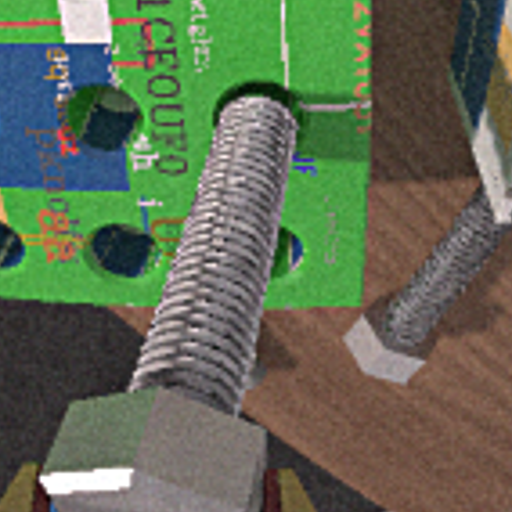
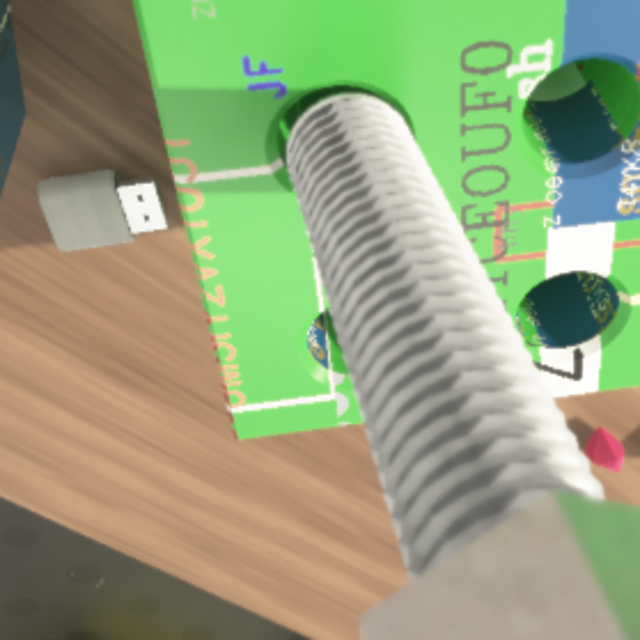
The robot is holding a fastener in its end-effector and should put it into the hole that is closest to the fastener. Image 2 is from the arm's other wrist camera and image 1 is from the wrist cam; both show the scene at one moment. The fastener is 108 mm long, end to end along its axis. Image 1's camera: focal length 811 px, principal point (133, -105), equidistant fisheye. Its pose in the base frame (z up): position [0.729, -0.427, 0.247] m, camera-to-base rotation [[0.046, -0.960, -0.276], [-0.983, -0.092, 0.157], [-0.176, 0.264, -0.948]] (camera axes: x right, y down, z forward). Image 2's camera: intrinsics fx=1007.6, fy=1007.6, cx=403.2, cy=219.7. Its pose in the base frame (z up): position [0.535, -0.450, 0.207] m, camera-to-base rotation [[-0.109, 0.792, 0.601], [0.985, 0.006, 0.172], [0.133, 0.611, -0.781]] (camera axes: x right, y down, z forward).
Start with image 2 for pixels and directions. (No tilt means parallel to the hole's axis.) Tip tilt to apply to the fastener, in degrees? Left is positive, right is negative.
-6°

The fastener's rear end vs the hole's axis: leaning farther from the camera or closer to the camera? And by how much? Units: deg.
closer, 5°

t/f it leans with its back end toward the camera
true

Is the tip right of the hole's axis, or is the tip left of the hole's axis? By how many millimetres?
right, 0.8 mm

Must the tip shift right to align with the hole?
no

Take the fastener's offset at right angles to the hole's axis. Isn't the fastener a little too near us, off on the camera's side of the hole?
Yes

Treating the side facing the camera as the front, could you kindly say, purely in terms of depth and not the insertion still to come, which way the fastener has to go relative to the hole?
Toward the back
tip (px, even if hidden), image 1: (257, 125)
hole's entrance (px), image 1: (261, 119)
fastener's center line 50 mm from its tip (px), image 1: (219, 273)
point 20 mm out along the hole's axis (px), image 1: (257, 165)
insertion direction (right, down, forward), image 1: [0.18, -0.26, 0.95]
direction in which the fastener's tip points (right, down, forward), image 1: [0.27, -0.36, 0.89]
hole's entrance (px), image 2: (341, 146)
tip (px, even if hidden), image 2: (346, 146)
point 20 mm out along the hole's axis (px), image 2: (352, 223)
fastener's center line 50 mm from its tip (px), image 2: (426, 340)
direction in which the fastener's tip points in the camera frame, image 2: [-0.23, -0.52, 0.82]
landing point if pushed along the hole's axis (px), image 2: (345, 141)
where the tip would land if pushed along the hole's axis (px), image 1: (258, 122)
